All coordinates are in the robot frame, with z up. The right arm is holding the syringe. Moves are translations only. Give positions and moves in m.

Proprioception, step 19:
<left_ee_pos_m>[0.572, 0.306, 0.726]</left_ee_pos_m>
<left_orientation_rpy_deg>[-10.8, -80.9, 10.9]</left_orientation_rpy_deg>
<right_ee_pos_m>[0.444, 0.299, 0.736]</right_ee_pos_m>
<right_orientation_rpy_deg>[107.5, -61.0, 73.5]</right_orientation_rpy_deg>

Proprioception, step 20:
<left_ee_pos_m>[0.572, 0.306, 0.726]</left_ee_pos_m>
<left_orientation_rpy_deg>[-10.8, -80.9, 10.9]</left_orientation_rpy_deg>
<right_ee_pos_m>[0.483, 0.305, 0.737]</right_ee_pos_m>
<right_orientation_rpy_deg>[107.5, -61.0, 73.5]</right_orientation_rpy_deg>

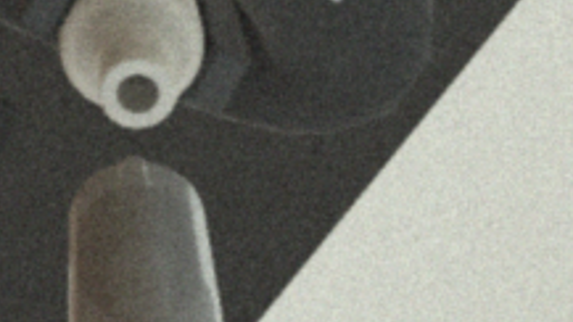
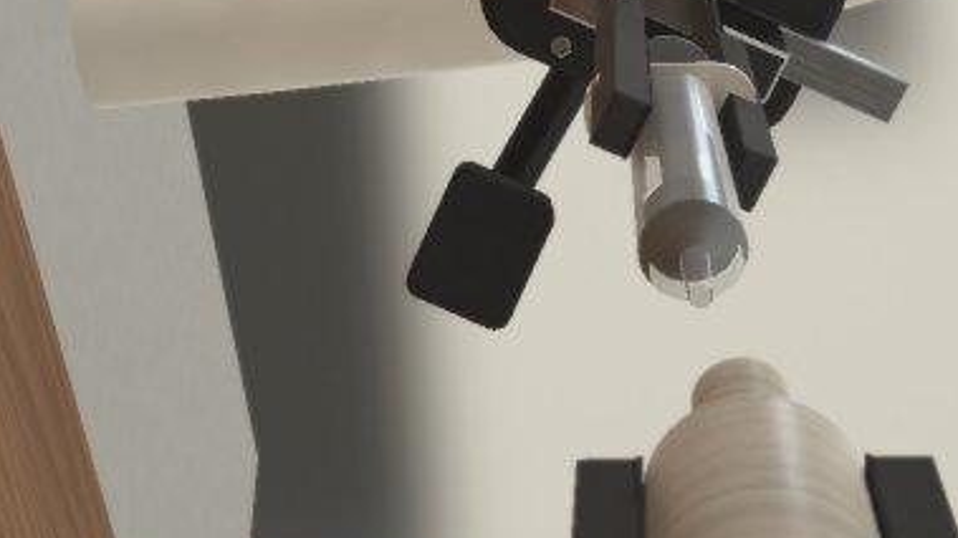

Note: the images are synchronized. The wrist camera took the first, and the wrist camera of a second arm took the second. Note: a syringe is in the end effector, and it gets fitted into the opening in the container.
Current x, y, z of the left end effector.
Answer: [0.572, 0.306, 0.726]

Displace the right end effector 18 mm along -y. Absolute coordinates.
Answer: [0.483, 0.287, 0.737]

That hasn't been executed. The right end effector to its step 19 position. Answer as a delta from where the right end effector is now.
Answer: [-0.039, -0.006, -0.001]
